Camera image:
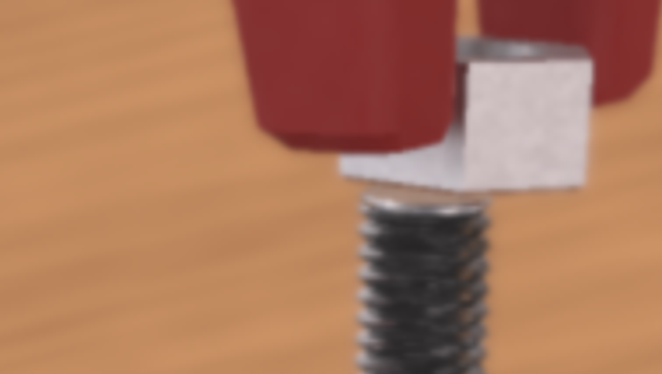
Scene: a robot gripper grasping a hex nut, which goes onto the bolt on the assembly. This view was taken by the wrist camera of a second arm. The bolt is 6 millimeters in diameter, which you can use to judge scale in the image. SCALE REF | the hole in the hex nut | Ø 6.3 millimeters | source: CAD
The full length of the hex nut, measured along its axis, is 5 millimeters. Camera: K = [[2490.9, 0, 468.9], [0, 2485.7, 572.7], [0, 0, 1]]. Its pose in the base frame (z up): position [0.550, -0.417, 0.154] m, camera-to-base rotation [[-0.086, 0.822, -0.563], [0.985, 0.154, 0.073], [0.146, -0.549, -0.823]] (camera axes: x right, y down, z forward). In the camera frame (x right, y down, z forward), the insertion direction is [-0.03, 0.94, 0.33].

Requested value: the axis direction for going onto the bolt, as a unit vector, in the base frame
[0.59, 0.14, -0.79]

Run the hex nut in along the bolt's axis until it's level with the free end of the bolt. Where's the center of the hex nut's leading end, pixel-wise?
(459, 220)

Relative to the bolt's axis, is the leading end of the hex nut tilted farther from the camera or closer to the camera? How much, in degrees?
Closer, 1 deg

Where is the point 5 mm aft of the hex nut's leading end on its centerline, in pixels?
(467, 50)

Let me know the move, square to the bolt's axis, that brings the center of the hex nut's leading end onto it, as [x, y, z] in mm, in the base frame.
[-4.6, -1.3, -3.7]

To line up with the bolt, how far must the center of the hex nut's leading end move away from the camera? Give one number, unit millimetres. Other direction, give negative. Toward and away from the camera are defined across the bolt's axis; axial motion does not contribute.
5.9

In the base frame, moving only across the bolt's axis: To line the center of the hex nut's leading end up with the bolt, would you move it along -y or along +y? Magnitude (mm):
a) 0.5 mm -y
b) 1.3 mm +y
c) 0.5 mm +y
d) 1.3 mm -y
d

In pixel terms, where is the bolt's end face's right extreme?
(493, 194)

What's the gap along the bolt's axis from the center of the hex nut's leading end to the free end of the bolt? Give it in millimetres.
1.8 mm

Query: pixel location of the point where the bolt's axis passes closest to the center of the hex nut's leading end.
(426, 151)

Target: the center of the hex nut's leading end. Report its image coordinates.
(461, 176)

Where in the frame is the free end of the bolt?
(425, 192)
